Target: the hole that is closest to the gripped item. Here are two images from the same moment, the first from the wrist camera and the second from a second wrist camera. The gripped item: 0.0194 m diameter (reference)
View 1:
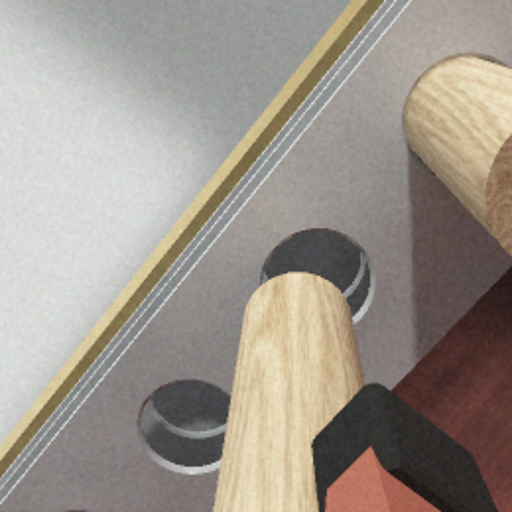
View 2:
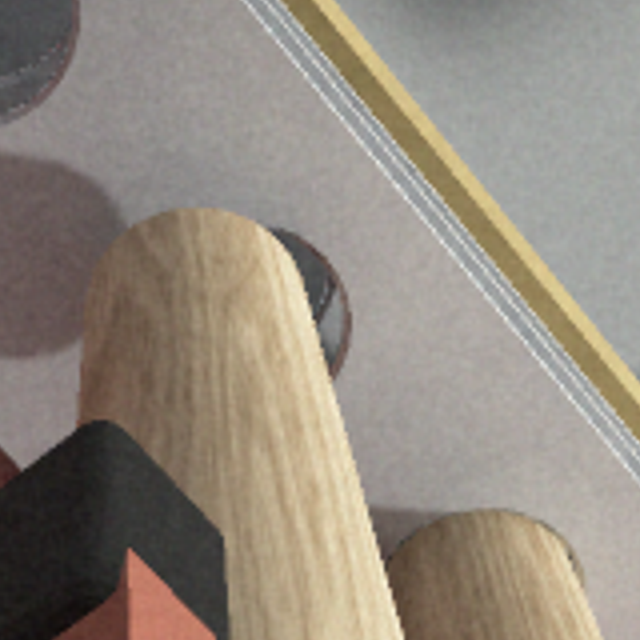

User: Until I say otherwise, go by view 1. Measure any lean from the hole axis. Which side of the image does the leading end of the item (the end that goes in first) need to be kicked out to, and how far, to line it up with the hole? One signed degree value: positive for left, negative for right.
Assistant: 1.9°
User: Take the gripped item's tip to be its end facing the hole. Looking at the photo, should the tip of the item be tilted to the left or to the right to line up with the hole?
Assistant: To the left.
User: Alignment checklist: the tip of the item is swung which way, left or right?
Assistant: right
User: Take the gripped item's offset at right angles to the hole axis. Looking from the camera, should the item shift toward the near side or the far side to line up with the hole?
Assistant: Near side
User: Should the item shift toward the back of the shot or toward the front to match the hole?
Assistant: Toward the front
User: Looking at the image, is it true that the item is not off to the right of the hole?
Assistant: Yes
